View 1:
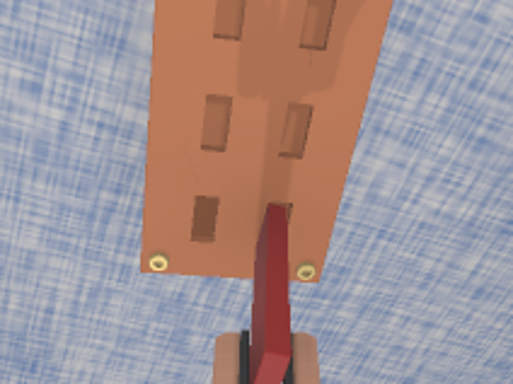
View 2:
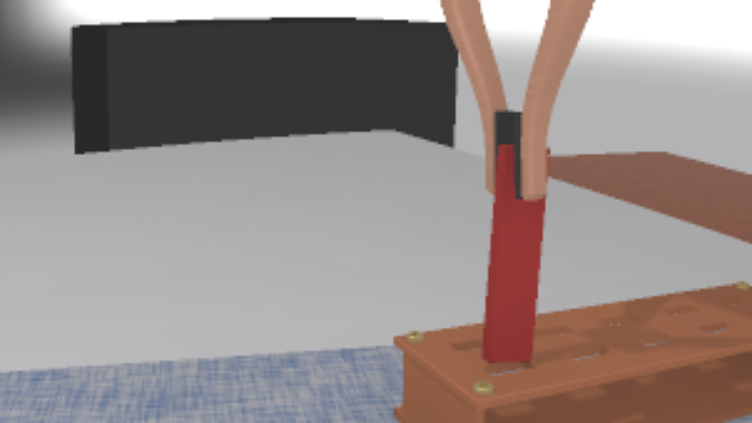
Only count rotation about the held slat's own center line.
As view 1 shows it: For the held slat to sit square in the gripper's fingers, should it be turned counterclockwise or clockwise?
Counterclockwise

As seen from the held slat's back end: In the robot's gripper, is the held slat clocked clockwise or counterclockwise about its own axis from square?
Clockwise
